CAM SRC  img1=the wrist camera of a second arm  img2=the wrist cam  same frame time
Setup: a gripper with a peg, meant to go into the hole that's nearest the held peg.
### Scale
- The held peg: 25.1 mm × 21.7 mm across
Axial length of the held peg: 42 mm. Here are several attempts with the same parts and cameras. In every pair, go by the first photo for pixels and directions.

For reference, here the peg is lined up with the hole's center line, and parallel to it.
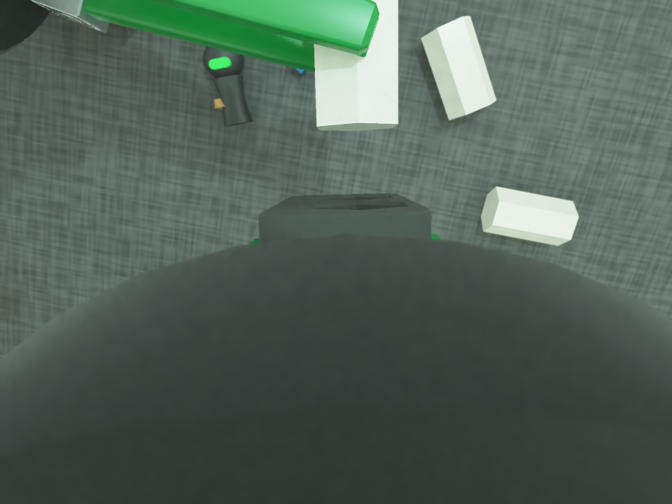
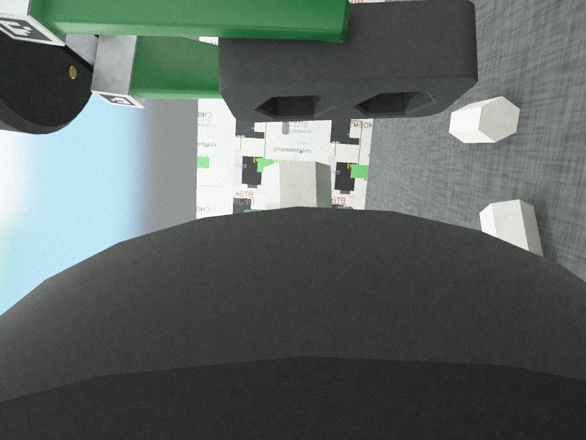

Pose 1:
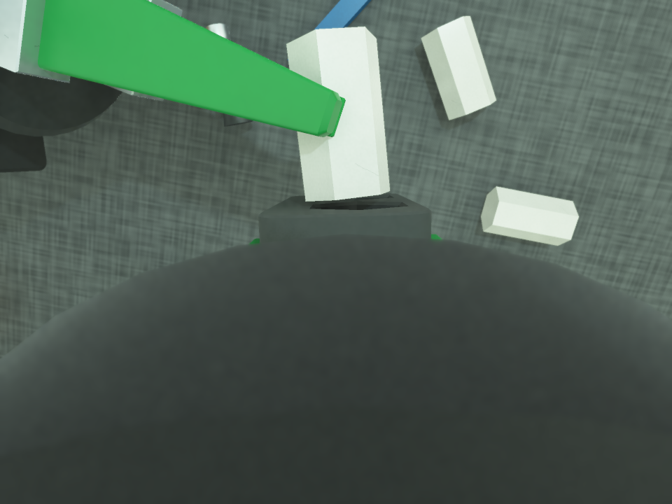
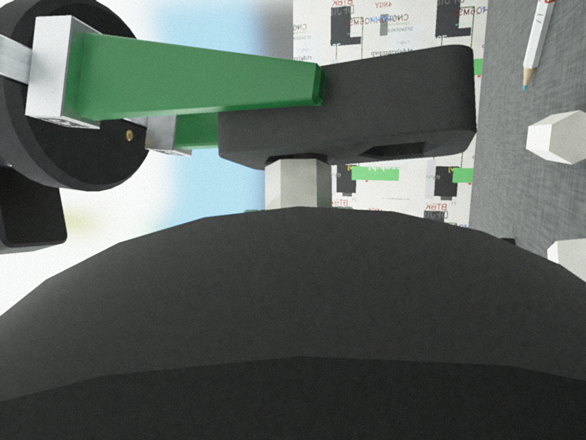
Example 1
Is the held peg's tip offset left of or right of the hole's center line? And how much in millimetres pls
2.7 mm left
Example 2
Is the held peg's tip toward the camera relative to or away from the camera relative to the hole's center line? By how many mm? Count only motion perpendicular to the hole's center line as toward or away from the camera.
0.4 mm toward
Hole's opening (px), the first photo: (358, 205)
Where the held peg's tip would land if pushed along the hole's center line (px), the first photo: (348, 205)
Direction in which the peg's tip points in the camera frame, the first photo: [0.11, 0.98, 0.17]

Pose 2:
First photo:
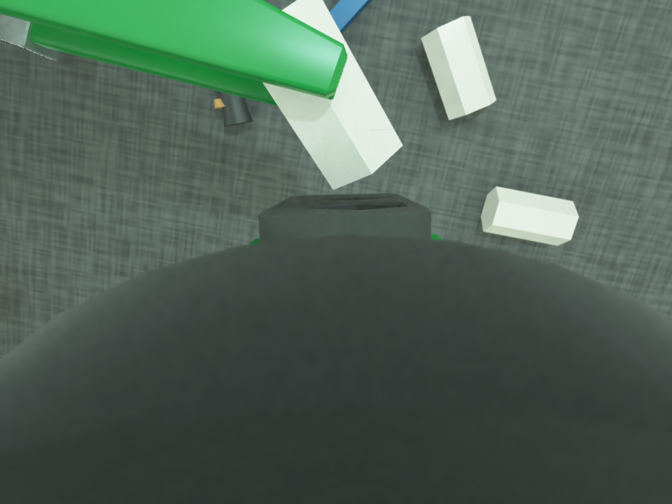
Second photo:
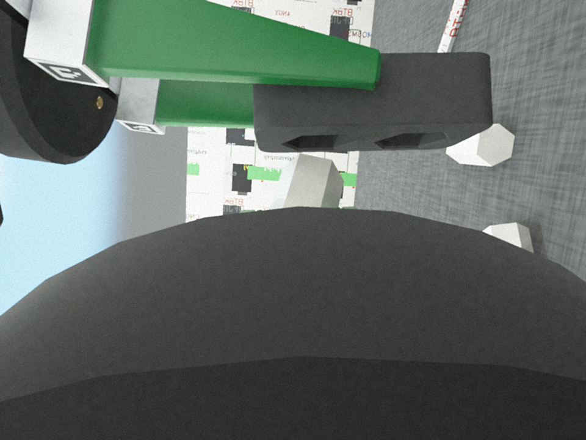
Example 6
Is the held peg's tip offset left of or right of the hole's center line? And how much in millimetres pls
1.8 mm right
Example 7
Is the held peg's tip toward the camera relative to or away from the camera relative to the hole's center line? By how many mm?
2.7 mm toward
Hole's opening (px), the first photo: (358, 205)
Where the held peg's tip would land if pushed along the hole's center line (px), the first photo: (364, 205)
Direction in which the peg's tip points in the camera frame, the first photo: [0.53, 0.75, 0.41]

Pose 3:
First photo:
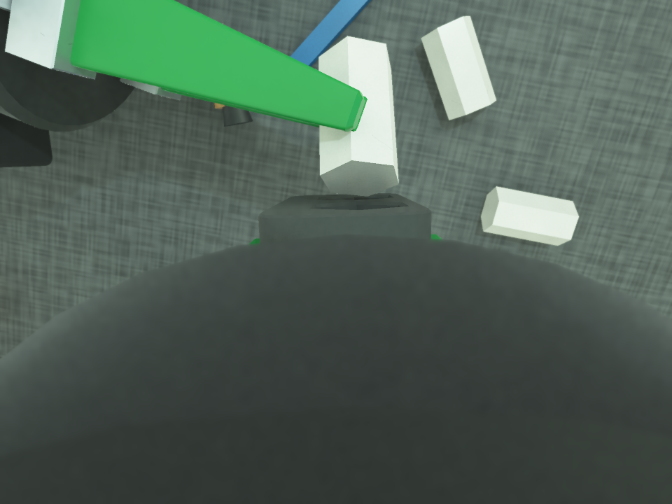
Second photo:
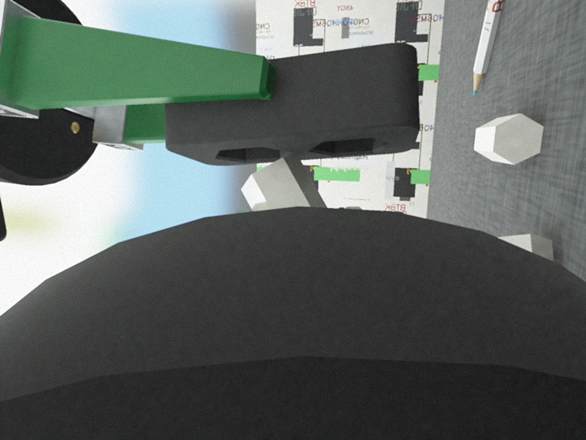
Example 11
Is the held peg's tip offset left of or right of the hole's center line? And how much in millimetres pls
0.8 mm right
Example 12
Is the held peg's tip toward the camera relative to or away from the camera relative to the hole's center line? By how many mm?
6.5 mm away
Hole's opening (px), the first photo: (358, 205)
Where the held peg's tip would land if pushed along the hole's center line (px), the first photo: (360, 203)
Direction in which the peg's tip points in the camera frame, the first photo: [0.02, 0.95, -0.30]
